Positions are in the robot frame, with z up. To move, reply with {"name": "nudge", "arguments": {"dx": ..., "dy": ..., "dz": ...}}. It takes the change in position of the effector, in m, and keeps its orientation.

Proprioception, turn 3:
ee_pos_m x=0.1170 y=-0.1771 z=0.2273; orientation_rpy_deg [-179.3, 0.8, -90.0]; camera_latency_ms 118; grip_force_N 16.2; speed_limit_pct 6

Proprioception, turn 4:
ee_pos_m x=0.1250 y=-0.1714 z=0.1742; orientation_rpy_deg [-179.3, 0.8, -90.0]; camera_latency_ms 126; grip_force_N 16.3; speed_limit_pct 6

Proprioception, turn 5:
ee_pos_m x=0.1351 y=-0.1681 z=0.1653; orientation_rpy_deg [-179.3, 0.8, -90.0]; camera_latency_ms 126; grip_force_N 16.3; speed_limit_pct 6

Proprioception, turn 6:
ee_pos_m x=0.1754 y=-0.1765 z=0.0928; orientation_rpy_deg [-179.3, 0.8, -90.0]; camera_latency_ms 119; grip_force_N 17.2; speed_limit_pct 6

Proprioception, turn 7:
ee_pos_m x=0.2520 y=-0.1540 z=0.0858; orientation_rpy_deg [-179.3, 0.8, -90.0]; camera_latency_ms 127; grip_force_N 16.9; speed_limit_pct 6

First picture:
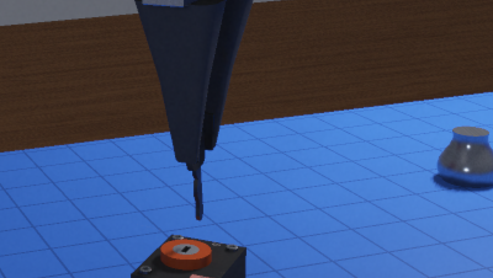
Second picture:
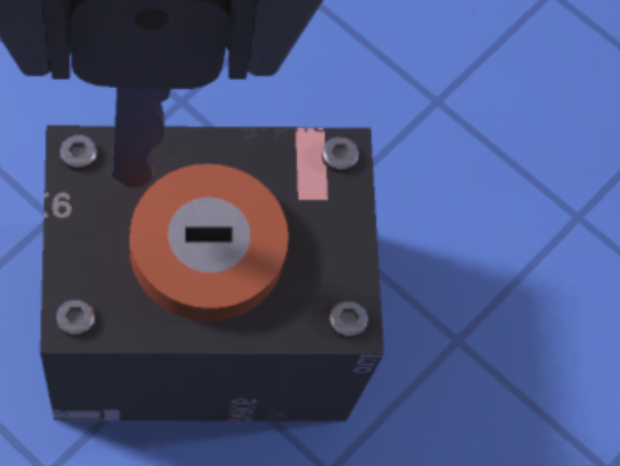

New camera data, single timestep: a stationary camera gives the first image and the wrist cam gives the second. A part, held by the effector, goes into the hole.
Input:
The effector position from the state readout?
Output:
x=0.2520 y=-0.1540 z=0.0858

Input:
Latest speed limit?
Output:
6%

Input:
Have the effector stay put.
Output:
{"name": "nudge", "arguments": {"dx": 0.0000, "dy": 0.0000, "dz": 0.0000}}
